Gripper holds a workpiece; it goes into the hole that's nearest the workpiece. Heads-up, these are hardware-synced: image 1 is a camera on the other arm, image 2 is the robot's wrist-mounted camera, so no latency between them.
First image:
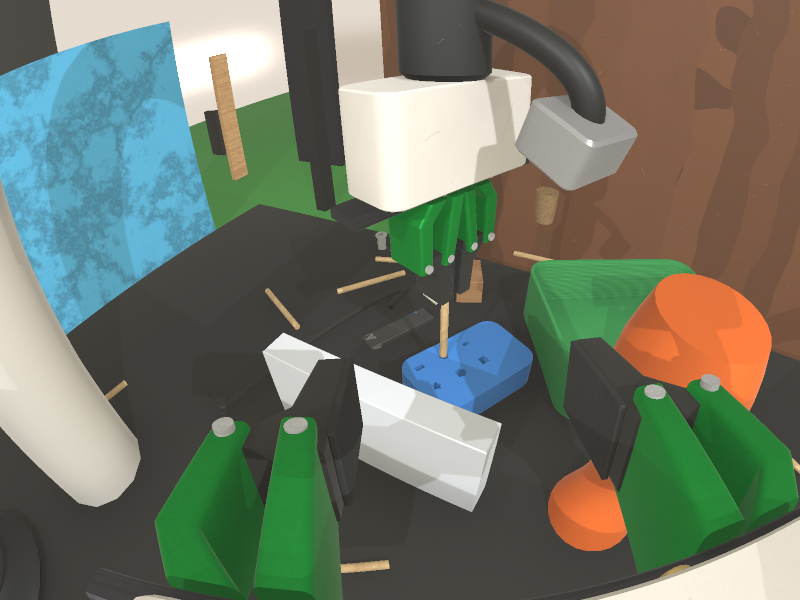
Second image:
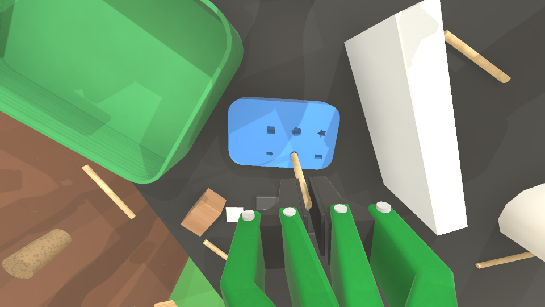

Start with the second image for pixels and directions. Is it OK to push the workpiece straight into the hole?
Yes. It's lined up and straight, so push it straight in.

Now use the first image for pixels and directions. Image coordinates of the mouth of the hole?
(443, 355)

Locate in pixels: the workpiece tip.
(443, 355)

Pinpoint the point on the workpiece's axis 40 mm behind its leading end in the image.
(444, 309)

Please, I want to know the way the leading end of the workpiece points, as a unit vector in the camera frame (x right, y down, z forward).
[0.05, 0.78, 0.62]

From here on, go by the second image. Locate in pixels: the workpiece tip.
(294, 155)

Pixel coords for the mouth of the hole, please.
(294, 155)

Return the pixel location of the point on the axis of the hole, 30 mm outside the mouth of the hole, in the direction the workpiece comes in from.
(298, 171)

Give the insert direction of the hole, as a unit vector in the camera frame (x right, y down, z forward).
[0.01, -0.35, 0.94]

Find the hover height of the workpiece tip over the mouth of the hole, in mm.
0.2 mm

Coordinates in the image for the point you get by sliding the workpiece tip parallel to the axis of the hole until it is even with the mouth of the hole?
(294, 155)

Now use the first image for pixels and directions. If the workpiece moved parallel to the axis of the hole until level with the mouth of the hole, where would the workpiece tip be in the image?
(443, 355)
